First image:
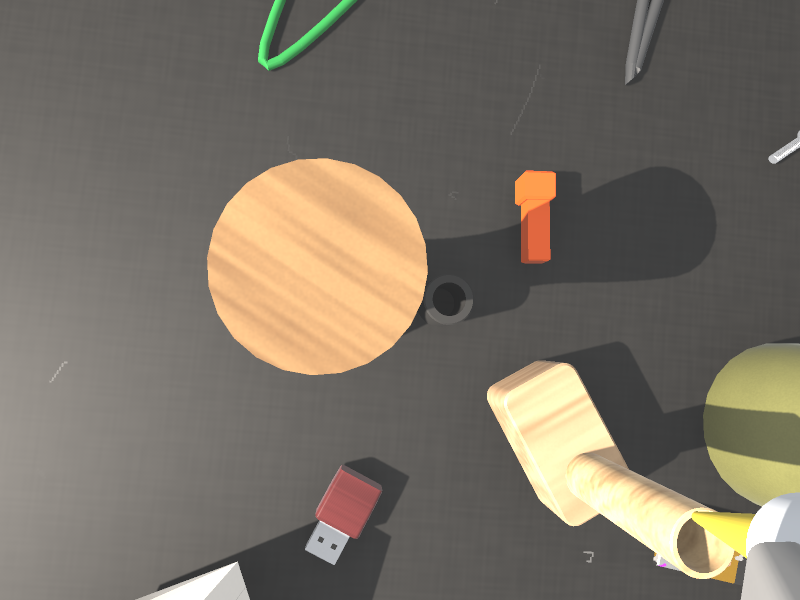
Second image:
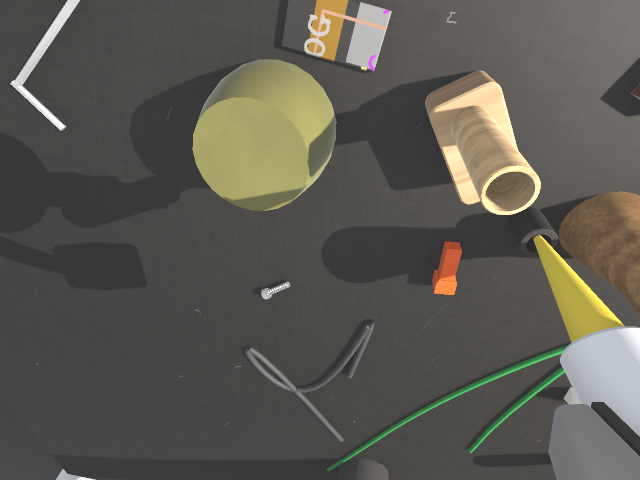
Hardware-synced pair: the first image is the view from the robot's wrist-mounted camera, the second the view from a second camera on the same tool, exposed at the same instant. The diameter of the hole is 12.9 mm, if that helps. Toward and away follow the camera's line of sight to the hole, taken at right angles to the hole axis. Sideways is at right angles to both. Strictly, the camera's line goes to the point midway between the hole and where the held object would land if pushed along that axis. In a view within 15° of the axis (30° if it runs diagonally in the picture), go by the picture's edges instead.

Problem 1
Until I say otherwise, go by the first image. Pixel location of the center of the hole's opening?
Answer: [703, 543]

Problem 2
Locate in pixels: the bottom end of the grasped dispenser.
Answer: [697, 516]

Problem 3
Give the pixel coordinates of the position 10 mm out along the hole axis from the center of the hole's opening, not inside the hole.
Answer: [735, 562]

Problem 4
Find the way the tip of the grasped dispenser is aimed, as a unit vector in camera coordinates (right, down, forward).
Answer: [0.05, 0.23, 0.97]

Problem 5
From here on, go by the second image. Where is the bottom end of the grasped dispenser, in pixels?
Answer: [537, 238]

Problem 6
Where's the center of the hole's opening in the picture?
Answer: [509, 192]

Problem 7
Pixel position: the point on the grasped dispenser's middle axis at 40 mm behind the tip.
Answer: [625, 379]

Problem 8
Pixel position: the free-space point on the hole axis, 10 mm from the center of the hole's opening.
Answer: [520, 210]

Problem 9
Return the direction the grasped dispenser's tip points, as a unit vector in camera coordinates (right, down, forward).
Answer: [0.00, -0.70, 0.72]

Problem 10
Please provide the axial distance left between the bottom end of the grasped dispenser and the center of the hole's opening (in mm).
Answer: 9 mm

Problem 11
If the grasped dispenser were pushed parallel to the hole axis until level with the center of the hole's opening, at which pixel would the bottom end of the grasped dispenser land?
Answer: [527, 220]

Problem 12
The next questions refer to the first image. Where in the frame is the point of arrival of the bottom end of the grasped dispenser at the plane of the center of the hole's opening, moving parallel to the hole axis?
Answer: [671, 503]

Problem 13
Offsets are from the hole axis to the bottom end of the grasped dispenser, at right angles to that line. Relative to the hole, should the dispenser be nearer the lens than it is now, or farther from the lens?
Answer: Farther

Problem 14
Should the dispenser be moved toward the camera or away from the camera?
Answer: away from the camera

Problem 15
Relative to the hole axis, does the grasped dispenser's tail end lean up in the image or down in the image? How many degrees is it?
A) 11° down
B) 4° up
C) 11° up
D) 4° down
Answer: B

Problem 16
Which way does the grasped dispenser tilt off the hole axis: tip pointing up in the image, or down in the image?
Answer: Down

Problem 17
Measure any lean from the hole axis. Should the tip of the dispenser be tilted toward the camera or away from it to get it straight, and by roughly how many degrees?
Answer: Toward the camera, 11°

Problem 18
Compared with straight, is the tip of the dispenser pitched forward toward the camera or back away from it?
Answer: The tip is pitched back away from the camera.

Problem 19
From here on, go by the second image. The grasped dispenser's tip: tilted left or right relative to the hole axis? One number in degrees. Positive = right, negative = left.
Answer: -1
